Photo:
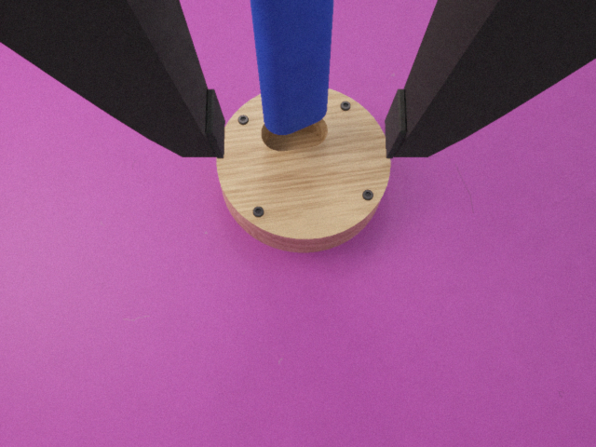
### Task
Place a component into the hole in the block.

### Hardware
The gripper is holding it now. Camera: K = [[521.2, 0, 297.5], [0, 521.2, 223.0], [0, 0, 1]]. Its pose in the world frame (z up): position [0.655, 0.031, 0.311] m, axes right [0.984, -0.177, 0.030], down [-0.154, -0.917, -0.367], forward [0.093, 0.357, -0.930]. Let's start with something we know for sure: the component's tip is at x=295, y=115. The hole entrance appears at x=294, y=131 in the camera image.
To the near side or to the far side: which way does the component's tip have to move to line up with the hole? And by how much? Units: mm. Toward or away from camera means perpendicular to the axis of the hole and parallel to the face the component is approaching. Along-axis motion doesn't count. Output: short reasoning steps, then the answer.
Bottom at x=295, y=115, hole at x=294, y=131
Gap along the axis ≈ 18.4 mm
Pushed straight in, it lands at x=294, y=131
Its miss has a component of 0.1 px to the far side
Scale that way ≈ 1.37 px/mm
Offset = 0.1 / 1.37 = 0.1 mm
Answer: Near side, 0.1 mm
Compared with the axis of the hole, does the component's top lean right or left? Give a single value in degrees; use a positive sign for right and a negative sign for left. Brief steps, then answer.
Bottom at x=295, y=115
50 mm back along its center line: x=294, y=54
If it were straight, that would be at x=298, y=60
The difference has a component of 4.3 px left
At about 1.95 px/mm, that's 4.3 / 1.95 = 2.2 mm
Its top leans asin(2.2 / 50) = 3° that way, so its bottom points right
Answer: -3
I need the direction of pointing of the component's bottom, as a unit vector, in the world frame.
[0.03, -0.08, -1.00]
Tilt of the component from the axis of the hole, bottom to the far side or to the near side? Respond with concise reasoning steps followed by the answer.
If it were straight, the component would be seen about 33° from end-on
It's seen about 38° from end-on
Its top leans 38 - 33 = 5° to the far side, so its bottom points to the near side
Answer: Near side
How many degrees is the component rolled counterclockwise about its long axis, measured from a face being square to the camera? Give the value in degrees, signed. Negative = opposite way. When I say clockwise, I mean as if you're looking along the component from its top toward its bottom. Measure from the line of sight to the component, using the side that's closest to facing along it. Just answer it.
26
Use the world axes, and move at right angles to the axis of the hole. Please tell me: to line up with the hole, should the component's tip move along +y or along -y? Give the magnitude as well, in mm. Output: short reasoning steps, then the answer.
Move right ≈ -0.3 mm, along [0.98, -0.21, 0.00]
Move to the far side ≈ 0.0 mm, along [0.21, 0.98, 0.00]
y: -0.3 × -0.21 + 0.0 × 0.98 = 0.1 mm
Answer: +y, 0.1 mm
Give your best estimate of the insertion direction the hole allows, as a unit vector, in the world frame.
[0.00, 0.00, -1.00]
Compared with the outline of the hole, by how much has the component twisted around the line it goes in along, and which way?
Anticlockwise, 17°.
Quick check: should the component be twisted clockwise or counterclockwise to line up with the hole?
clockwise
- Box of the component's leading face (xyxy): [266, 96, 324, 134]
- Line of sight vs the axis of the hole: 32 degrees
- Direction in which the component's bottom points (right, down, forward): [0.01, 0.44, 0.90]
